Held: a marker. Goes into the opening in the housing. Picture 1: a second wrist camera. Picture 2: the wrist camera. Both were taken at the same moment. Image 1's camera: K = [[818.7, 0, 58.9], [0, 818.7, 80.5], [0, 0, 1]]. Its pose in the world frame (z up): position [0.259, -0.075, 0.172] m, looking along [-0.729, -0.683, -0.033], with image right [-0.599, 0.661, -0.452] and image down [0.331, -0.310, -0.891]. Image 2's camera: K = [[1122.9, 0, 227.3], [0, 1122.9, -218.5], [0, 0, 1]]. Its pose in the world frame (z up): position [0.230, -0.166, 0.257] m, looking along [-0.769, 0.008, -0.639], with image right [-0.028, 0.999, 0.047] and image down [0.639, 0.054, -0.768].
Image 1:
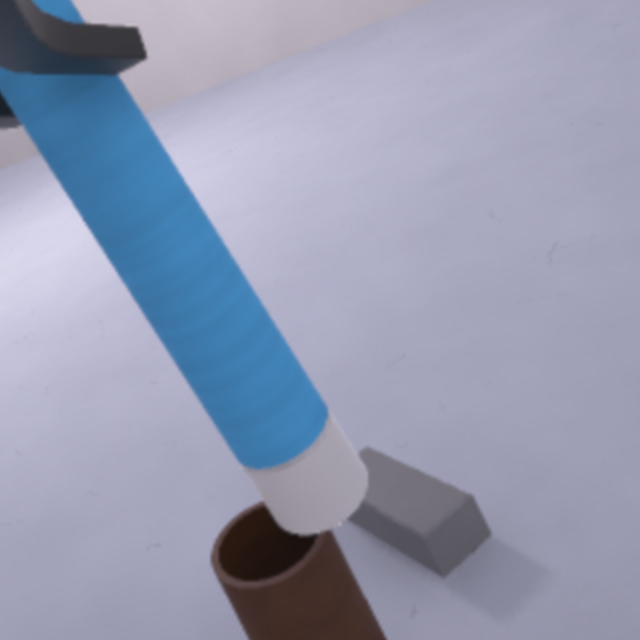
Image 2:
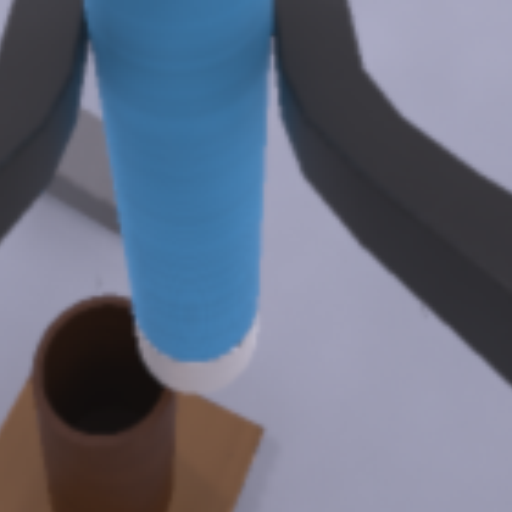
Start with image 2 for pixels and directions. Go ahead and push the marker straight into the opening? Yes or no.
No. Swing the marker's back end 3° right and 5° to the far side, pivoting on its leading end. Move the marker 14.3 mm left and 1.9 mm to the near side. Then slide it straight in.
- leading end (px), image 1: (322, 496)
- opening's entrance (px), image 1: (267, 539)
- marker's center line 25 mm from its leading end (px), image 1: (248, 380)
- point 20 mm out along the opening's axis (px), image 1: (219, 444)
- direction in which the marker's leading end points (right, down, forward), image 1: [0.54, 0.84, 0.07]
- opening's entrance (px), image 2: (105, 367)
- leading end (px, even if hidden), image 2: (197, 331)
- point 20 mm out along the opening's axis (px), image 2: (102, 307)
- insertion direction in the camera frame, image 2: [-0.05, 0.77, 0.64]
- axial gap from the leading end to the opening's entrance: 7.4 mm
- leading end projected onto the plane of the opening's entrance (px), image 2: (196, 352)
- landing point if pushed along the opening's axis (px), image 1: (341, 533)
